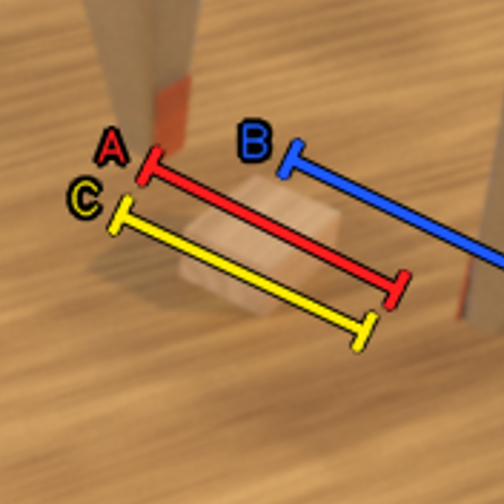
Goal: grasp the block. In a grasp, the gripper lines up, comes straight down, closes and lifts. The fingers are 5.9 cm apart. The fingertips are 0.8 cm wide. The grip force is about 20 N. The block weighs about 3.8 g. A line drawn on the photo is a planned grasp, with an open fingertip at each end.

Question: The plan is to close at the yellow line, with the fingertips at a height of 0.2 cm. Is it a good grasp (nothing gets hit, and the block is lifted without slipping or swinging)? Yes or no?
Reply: Yes
